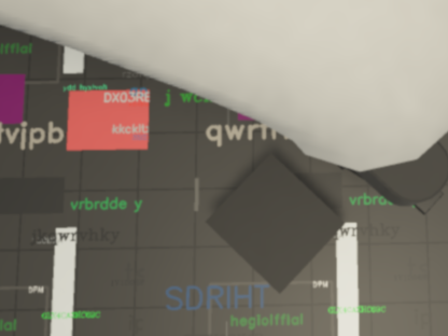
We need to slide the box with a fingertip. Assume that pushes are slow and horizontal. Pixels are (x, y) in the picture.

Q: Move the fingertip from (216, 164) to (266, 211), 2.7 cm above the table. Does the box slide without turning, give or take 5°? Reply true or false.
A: true
